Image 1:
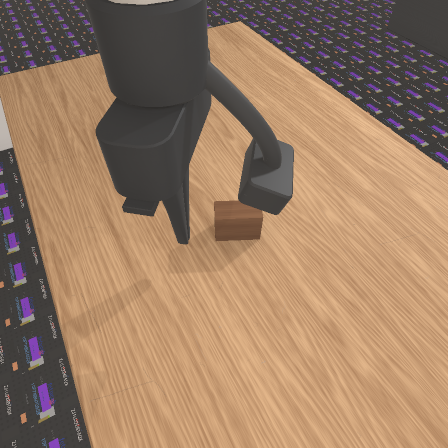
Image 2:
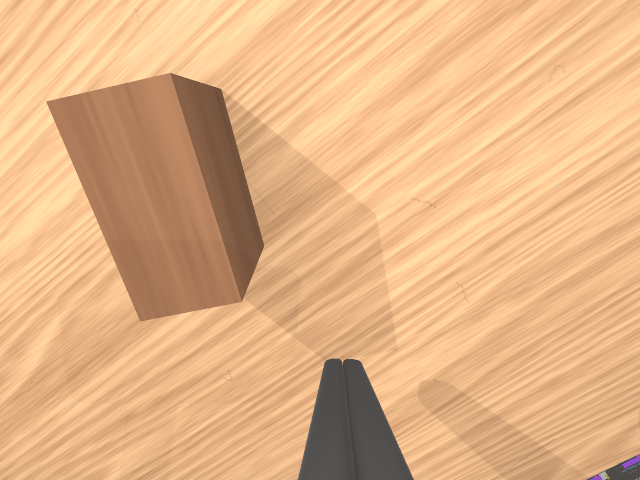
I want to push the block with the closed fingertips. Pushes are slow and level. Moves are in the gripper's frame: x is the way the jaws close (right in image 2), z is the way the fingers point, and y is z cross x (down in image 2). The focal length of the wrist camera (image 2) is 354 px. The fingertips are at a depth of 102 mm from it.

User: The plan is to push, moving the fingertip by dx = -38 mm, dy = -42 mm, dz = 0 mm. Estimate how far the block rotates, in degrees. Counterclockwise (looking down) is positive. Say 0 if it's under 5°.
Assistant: 0
